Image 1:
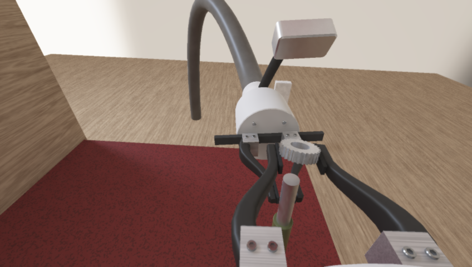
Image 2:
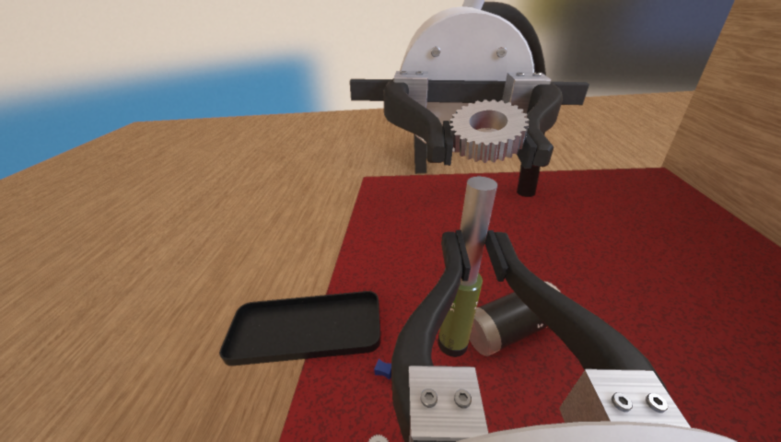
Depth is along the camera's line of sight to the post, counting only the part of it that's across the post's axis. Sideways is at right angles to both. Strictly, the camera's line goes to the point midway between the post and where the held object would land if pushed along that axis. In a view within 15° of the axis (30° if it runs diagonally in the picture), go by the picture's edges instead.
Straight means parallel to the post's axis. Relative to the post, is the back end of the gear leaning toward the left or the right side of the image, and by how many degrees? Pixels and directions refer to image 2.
Toward the left side, 3 degrees
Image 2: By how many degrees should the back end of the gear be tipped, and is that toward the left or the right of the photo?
3°, toward the right.
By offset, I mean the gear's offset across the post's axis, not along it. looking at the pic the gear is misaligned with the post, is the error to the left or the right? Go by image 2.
to the left
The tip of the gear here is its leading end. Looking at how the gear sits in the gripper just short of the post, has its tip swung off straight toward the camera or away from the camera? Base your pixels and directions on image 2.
Its tip has swung 18° away from the camera.
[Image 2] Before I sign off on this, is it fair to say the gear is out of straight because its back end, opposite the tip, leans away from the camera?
No
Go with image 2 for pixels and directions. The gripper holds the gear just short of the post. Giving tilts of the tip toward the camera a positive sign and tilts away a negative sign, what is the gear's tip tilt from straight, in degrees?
-18°
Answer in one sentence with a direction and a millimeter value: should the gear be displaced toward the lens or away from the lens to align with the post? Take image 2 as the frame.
It should be displaced 3.8 mm away from the lens.
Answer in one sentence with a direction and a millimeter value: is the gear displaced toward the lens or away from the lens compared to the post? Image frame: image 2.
It is displaced 3.8 mm toward the lens.
